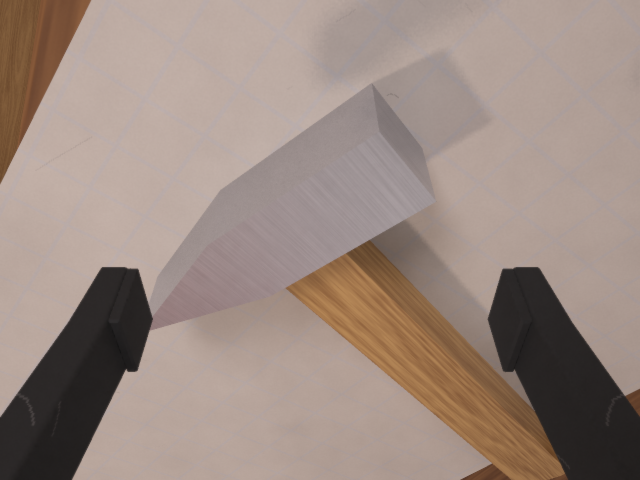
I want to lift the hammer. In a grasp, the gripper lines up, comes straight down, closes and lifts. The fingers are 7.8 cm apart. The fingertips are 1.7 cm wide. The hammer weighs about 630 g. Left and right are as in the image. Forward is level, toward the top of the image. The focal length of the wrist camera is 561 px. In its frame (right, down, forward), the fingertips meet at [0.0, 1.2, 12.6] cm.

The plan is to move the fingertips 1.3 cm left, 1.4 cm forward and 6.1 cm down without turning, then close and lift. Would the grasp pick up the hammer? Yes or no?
No

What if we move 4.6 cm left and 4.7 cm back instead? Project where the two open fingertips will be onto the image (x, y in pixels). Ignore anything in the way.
[16, 411] and [295, 411]

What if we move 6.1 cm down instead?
[193, 149] and [447, 149]

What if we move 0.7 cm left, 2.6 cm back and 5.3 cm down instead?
[180, 233] and [418, 233]

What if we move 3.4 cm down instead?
[176, 202] and [464, 202]

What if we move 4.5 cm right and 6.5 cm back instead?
[341, 444] and [600, 444]

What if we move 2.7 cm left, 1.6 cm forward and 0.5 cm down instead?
[11, 224] and [377, 224]

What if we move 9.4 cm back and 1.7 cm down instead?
[211, 442] and [429, 443]

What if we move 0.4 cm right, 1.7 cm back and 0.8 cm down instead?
[181, 318] and [487, 318]
